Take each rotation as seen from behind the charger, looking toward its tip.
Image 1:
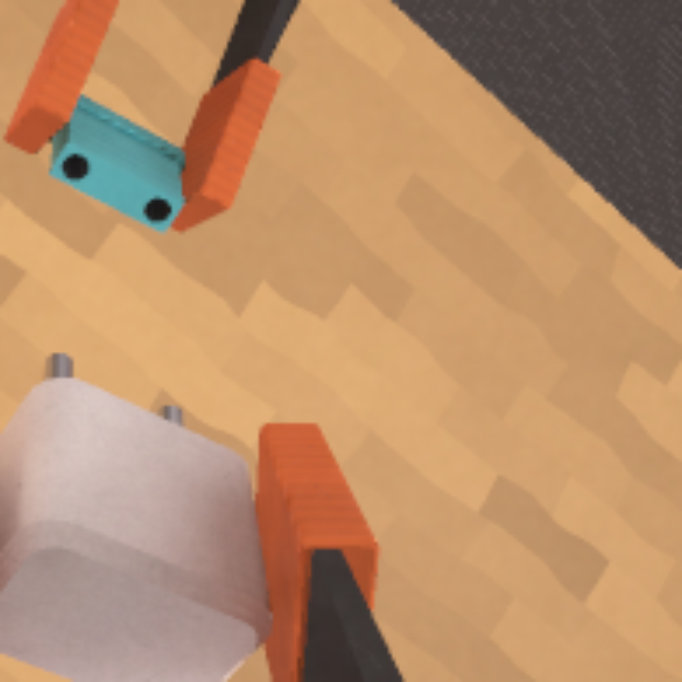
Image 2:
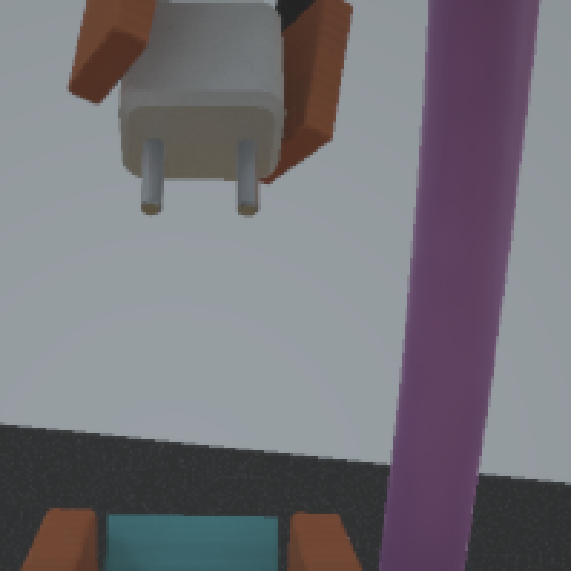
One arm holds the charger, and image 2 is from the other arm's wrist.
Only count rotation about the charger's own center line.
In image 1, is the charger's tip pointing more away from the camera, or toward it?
away

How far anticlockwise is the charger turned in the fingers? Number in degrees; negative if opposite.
-30

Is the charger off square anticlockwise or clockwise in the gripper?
clockwise
